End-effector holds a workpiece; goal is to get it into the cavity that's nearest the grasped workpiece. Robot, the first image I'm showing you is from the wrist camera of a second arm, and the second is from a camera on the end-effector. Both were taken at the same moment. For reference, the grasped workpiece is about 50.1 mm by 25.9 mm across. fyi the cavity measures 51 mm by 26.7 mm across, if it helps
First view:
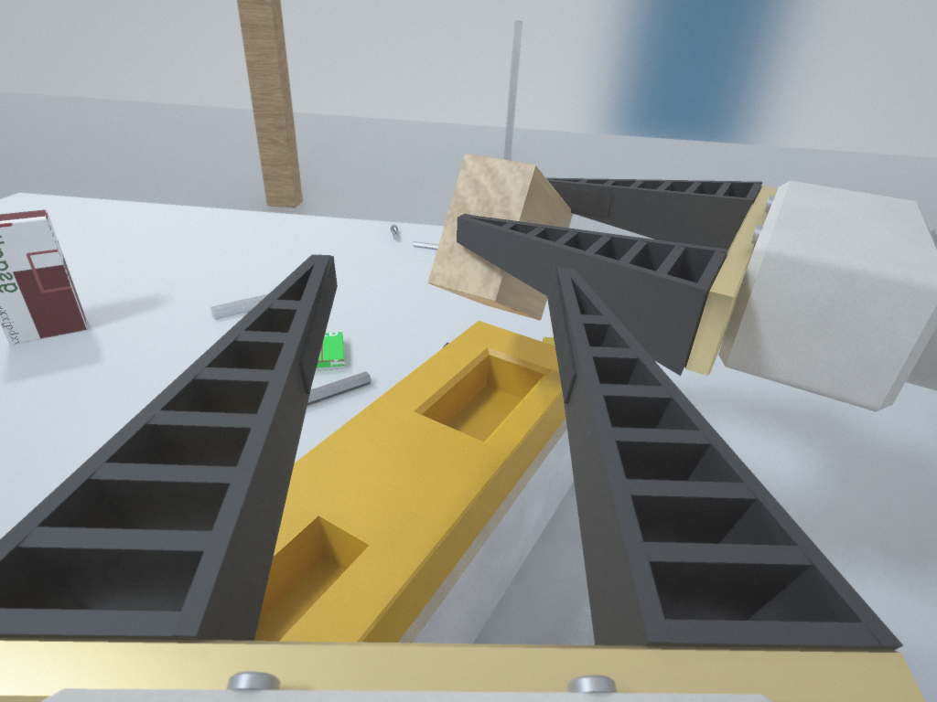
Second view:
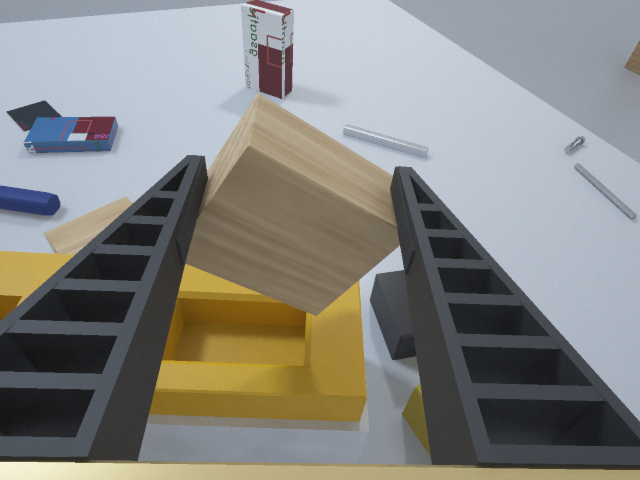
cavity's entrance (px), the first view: [487, 389]
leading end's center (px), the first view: [488, 303]
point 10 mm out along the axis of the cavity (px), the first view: [488, 368]
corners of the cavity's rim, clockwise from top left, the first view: [421, 410], [489, 350], [545, 370], [484, 437]
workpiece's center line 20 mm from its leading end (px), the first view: [504, 251]
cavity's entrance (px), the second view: [237, 327]
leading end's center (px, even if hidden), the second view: [252, 258]
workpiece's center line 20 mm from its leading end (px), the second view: [285, 221]
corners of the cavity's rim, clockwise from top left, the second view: [176, 294], [307, 301], [304, 363], [158, 357]
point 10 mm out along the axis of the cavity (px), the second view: [235, 311]
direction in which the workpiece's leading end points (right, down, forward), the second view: [-0.58, 0.59, 0.56]
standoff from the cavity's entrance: 33.2 mm
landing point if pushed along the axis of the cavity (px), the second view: [256, 315]
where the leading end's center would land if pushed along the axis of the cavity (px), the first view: [483, 377]
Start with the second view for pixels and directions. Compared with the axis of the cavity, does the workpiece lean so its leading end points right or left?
left
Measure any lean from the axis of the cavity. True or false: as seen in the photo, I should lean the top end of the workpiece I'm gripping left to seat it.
True
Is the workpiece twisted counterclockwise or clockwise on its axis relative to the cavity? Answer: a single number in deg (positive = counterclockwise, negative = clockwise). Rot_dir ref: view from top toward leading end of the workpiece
1
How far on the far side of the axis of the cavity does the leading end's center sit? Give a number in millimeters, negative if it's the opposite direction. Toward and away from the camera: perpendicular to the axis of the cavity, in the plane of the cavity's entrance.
3.9
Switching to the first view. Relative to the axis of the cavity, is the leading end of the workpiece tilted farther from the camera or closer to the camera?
closer
